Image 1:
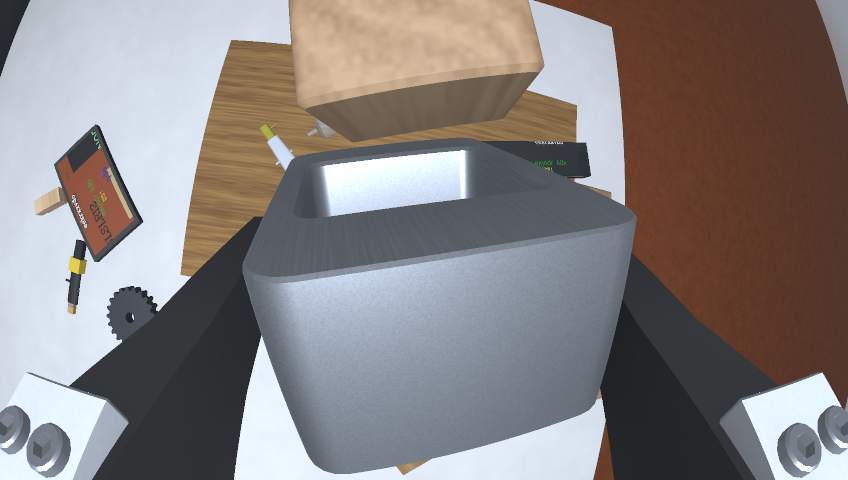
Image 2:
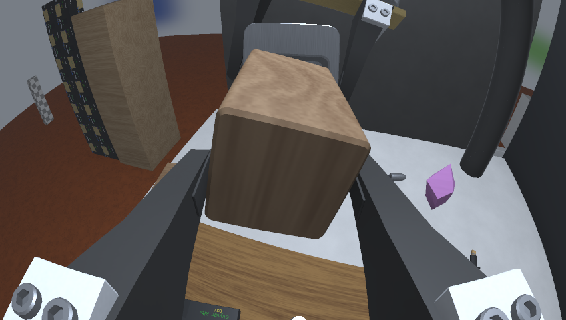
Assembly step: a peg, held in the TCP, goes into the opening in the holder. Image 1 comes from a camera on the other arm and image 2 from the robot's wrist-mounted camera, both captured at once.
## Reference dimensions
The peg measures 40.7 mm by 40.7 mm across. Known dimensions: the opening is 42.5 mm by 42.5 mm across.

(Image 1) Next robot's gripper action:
Swing the peg's rear end 5.4 deg to the right and 18.2 deg nearer to the camera, pivoting on its tip. Turn it 13.3 deg anticlockwise, as seen from its rear end. Shift the peg 3.9 mm to the left and 1.4 mm nearer to the camera. Then push it straight in.

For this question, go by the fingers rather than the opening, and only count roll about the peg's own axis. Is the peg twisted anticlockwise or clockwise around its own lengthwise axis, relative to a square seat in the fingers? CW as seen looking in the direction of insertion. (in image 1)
clockwise
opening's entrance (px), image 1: (409, 170)
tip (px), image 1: (425, 112)
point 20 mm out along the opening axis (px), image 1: (402, 72)
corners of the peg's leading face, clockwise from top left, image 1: (302, 108), (541, 71), (502, 119), (352, 142)
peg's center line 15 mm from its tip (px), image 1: (413, 45)
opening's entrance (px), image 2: (289, 92)
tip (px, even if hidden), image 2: (281, 94)
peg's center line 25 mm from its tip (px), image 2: (280, 114)
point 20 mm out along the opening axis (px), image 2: (289, 93)
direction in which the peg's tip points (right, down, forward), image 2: [0.00, -0.58, 0.82]
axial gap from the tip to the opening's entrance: 11.6 mm
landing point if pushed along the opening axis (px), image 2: (282, 93)
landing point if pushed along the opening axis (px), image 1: (428, 168)
